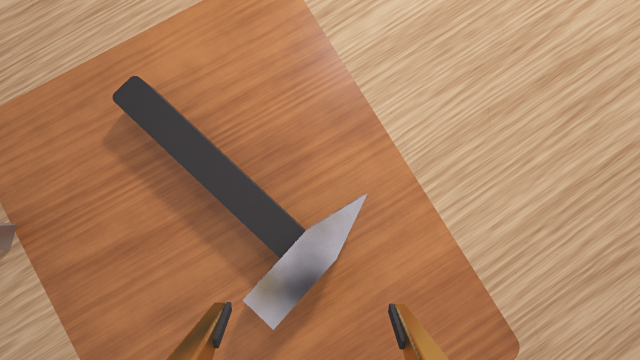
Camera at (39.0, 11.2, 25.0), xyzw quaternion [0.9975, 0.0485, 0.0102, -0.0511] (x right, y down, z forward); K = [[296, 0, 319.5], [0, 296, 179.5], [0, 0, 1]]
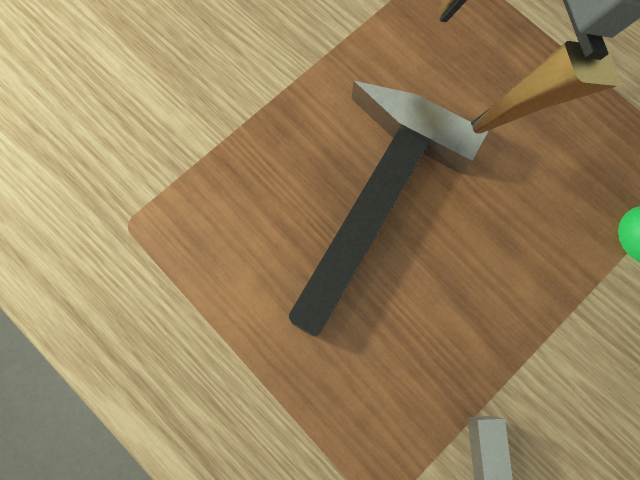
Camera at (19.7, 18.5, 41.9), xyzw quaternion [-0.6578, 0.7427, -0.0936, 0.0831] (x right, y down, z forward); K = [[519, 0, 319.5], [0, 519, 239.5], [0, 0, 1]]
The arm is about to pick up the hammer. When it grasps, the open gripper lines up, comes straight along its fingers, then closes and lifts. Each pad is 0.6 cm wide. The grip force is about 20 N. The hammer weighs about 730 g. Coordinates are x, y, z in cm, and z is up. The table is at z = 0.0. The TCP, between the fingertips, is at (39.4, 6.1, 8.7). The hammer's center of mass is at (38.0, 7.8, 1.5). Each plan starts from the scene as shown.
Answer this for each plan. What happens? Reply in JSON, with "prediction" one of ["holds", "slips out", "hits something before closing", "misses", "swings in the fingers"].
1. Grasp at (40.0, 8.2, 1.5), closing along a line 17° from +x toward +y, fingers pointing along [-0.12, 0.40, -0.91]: {"prediction": "hits something before closing"}
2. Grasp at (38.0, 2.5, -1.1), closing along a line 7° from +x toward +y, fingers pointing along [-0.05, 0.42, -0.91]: {"prediction": "hits something before closing"}
